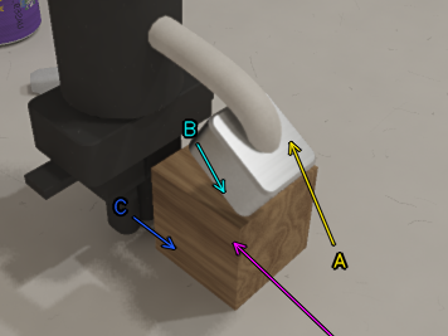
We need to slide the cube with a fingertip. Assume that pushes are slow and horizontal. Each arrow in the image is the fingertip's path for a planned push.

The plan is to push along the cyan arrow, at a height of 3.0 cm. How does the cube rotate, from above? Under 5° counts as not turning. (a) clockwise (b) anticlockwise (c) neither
c
